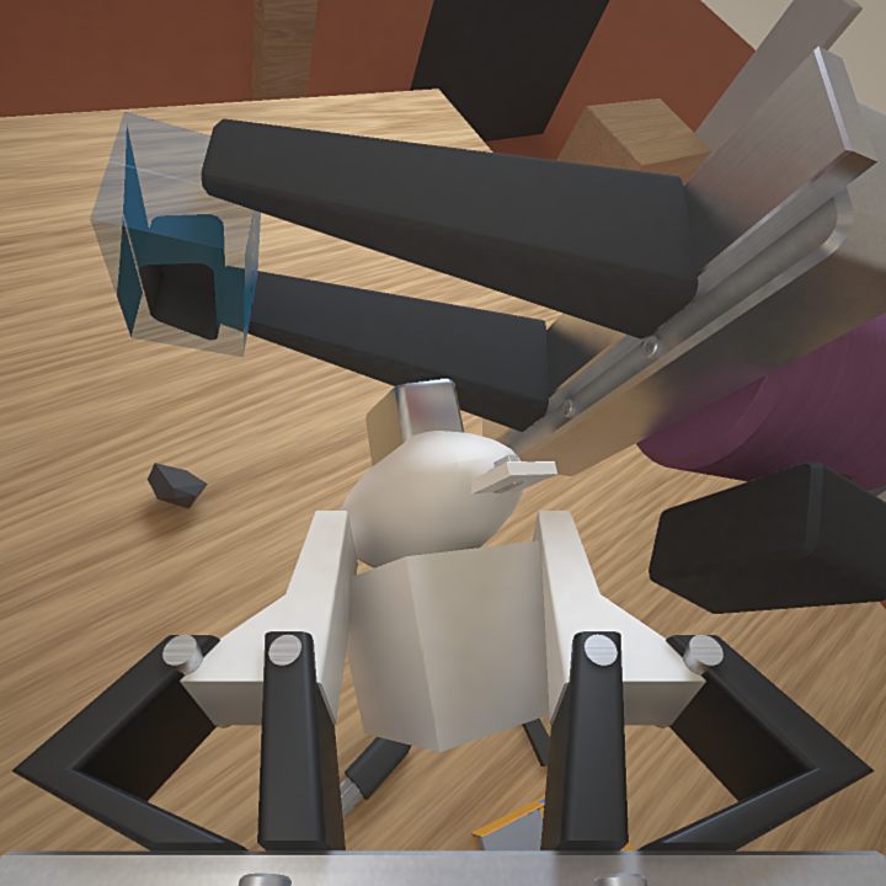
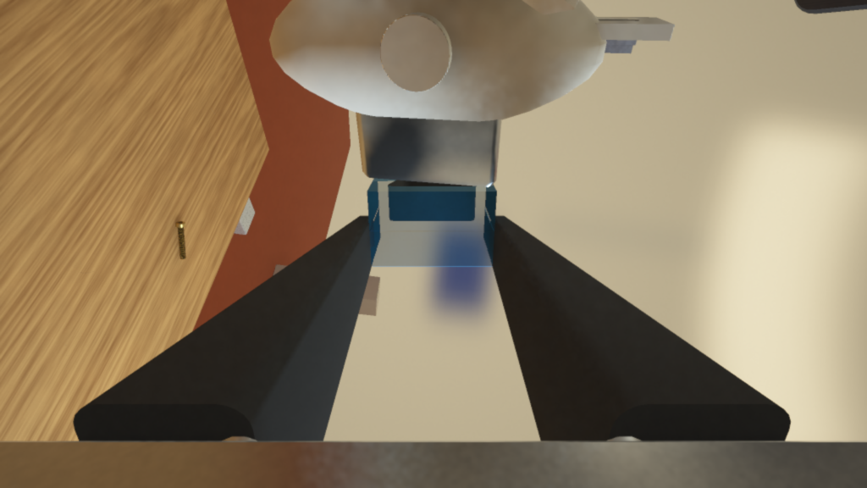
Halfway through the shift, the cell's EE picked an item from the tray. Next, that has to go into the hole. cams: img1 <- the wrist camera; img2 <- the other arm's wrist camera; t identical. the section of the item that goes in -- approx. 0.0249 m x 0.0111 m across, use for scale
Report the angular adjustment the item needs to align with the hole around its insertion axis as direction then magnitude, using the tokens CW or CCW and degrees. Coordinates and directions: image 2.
CCW 11

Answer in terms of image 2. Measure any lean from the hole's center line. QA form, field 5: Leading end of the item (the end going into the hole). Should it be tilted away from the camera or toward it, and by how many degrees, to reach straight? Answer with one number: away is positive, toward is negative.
-12°

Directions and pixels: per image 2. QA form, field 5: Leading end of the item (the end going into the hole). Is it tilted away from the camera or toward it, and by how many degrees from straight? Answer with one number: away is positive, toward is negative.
12°

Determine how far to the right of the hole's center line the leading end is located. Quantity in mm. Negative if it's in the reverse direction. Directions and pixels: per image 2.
0

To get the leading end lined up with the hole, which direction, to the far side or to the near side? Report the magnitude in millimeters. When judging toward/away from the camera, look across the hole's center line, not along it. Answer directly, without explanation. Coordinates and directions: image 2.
far side, 45 mm
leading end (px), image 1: [403, 402]
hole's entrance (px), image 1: [181, 301]
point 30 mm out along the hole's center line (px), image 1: [147, 447]
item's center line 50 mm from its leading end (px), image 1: [444, 656]
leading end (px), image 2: [432, 170]
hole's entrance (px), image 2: [432, 180]
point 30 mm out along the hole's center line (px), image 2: [432, 76]
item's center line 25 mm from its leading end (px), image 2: [430, 25]
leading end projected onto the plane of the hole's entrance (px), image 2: [432, 236]
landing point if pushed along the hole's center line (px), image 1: [405, 344]

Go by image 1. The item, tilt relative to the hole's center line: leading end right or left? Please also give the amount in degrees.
left, 12°

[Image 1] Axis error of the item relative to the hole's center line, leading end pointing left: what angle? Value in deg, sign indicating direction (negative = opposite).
12
